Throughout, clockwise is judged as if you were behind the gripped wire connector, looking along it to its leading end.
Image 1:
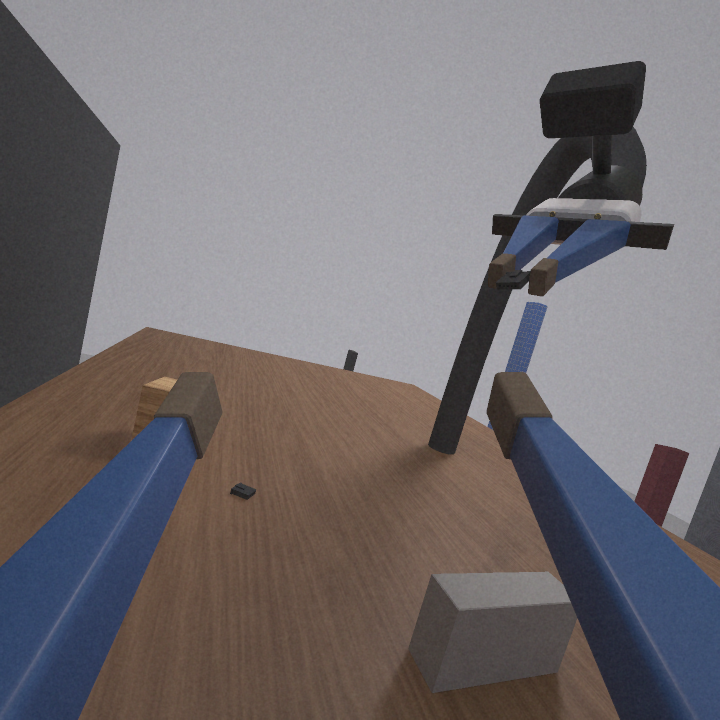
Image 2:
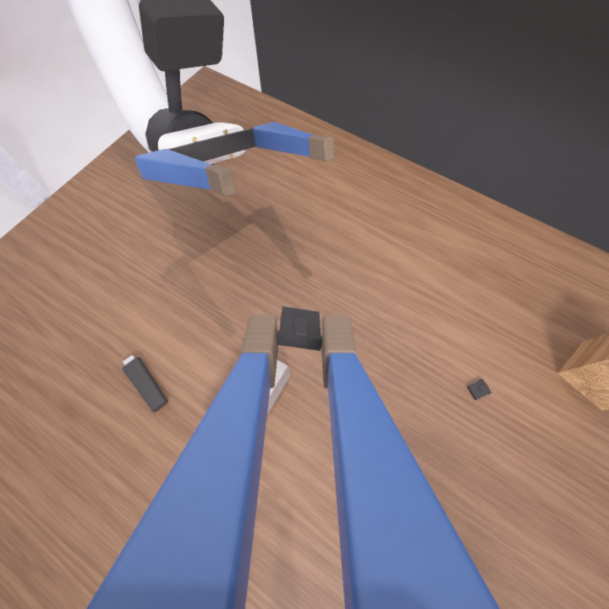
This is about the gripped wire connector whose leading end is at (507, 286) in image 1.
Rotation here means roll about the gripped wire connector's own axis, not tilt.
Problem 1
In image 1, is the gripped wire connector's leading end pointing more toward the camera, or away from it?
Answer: Toward
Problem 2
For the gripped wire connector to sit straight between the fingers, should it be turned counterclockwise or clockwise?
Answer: Counterclockwise
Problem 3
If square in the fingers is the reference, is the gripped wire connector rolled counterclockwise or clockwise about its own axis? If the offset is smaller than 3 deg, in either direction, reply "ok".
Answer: Clockwise
